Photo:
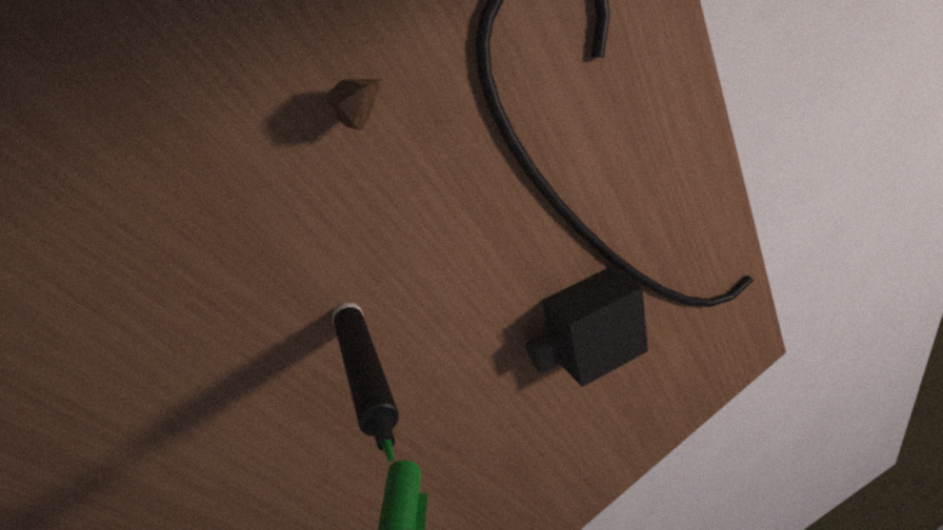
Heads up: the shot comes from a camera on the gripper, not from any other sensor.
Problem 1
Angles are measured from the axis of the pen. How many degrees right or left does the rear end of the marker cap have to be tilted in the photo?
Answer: 20.0° right.
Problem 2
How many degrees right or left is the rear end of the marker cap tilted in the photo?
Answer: 20.0° left.
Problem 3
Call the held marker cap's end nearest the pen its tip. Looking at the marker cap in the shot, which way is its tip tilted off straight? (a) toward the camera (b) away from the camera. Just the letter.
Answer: b
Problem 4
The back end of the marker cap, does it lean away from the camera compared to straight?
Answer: No
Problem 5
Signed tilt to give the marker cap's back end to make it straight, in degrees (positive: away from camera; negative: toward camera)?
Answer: +4.2°
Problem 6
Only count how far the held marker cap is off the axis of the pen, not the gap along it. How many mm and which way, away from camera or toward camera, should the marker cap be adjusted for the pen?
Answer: 2.8 mm toward the camera.
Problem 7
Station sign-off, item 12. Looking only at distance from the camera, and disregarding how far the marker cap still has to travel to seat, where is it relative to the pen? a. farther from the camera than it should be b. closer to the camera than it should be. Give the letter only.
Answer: a
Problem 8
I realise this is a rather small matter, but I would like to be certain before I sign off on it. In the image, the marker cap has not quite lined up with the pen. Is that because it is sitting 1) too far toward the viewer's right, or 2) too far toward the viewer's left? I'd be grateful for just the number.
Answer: 1
